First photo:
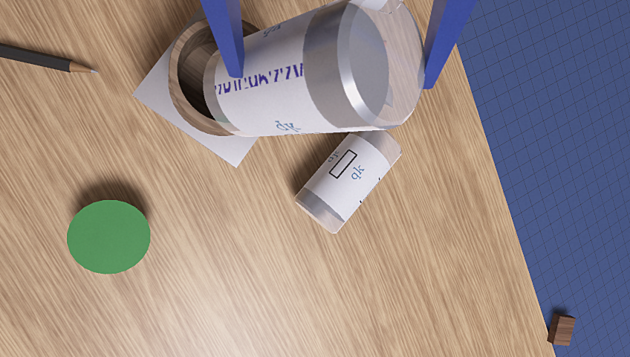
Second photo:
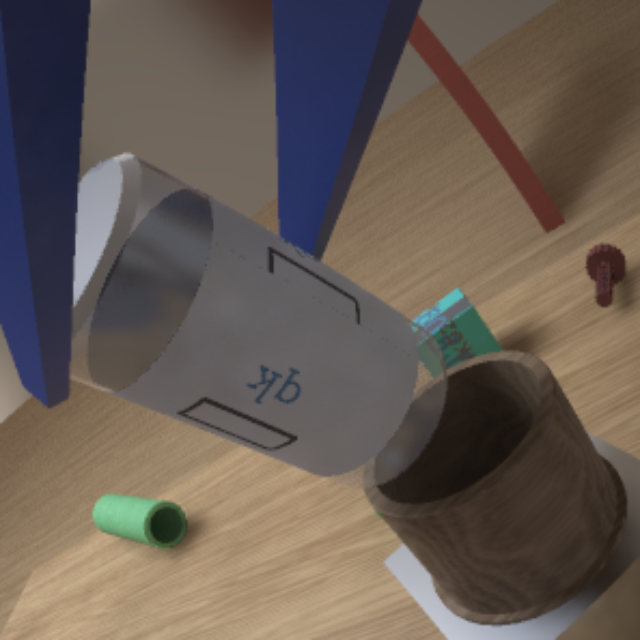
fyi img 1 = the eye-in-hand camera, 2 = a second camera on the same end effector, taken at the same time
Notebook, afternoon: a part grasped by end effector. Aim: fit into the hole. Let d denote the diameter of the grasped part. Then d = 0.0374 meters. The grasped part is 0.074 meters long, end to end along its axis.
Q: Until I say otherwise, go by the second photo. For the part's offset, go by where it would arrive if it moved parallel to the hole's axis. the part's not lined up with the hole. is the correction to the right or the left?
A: to the right

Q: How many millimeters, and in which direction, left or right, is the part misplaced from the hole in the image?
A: 10 mm, left

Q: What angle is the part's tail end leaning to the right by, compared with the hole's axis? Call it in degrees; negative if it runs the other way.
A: -15.8

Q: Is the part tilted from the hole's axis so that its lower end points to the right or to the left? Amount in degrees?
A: right, 15.8°

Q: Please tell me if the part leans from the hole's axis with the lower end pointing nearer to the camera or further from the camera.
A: further

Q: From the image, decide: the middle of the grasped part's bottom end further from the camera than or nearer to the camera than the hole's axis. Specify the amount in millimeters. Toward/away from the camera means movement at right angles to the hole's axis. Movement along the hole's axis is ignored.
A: further, 3 mm

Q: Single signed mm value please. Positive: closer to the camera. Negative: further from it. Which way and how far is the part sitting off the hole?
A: -3
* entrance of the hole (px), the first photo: (228, 73)
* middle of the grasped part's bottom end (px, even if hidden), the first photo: (243, 90)
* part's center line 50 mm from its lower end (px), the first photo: (328, 72)
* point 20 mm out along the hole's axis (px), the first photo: (233, 65)
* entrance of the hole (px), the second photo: (453, 427)
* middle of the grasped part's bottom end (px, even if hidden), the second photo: (380, 406)
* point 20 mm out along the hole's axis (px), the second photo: (402, 359)
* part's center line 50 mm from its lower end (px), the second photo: (188, 308)
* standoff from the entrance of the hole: 14 mm
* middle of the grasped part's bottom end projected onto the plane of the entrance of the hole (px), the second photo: (415, 449)
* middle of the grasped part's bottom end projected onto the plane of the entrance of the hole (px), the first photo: (239, 94)
